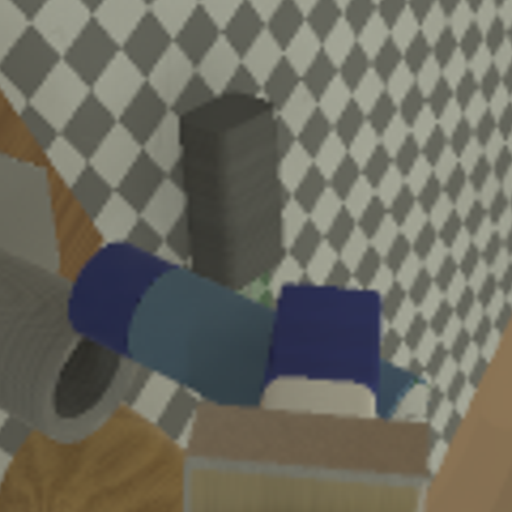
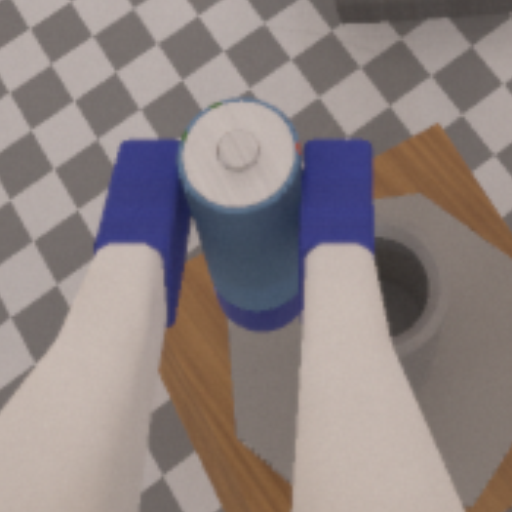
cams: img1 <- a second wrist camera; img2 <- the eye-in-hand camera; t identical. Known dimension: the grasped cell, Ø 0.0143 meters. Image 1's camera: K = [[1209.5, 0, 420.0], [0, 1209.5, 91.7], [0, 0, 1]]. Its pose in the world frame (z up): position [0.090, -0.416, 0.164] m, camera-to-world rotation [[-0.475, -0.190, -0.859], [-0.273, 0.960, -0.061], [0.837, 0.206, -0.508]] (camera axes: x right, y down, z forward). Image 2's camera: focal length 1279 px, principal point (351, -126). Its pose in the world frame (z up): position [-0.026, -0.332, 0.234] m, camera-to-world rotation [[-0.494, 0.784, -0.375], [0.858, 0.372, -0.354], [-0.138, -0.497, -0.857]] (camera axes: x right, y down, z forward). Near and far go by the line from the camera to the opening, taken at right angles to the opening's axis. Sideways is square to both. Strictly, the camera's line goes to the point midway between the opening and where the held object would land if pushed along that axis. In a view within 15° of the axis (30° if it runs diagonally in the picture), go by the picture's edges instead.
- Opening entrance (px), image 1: (96, 375)
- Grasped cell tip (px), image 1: (101, 286)
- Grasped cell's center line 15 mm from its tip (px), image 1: (184, 326)
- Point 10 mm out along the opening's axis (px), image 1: (148, 402)
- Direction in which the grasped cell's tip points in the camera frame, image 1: [-0.87, -0.30, 0.39]
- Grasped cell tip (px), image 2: (263, 283)
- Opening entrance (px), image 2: (378, 283)
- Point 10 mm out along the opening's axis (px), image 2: (379, 262)
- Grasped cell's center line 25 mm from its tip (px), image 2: (252, 226)
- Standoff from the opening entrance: 1 mm
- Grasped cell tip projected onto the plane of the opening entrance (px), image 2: (264, 286)
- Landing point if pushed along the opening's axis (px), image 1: (94, 283)
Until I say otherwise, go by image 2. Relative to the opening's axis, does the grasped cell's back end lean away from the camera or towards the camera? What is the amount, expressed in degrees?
0.3° towards
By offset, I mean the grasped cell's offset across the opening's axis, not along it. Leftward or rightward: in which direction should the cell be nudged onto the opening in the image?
Rightward
